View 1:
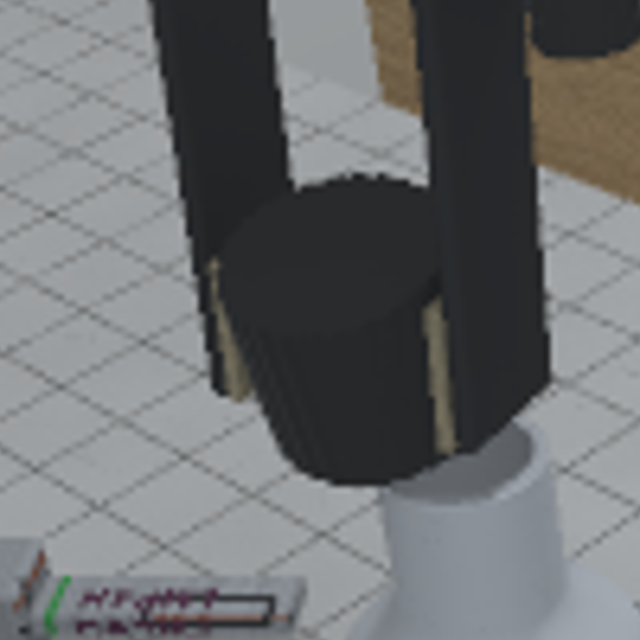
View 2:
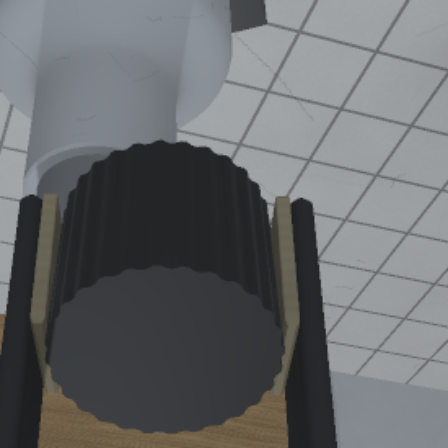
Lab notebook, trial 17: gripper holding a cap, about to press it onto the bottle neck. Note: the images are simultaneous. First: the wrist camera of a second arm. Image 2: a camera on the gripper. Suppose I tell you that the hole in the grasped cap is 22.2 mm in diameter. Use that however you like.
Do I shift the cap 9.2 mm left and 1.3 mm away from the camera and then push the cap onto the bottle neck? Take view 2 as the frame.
Not yet. Swing the cap's back end 11 degrees away from the camera, pivoting on its leading end. Then make that move, and slide it straight on.
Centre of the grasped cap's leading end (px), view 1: (384, 404)
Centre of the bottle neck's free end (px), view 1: (461, 454)
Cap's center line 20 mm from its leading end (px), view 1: (341, 277)
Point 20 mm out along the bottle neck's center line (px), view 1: (438, 309)
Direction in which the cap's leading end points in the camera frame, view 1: [0.19, 0.63, 0.75]
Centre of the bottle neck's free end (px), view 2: (99, 197)
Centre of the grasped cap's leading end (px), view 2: (166, 225)
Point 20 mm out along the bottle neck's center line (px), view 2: (92, 318)
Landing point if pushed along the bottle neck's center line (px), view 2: (166, 193)
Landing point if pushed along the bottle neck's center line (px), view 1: (391, 443)

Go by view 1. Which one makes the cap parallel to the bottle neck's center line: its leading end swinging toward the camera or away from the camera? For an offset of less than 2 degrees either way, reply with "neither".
Toward

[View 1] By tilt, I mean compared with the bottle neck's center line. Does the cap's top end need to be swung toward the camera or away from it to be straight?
The top end needs to be swung away from the camera.
